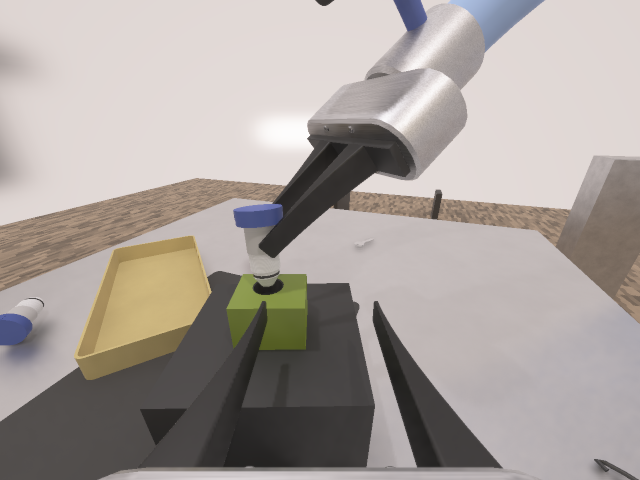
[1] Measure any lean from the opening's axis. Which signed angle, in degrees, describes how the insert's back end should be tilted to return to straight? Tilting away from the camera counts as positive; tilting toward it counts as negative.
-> -9°
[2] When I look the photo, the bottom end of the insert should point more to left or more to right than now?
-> left
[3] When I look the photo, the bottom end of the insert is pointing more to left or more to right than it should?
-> right
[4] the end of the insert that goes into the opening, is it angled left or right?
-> right
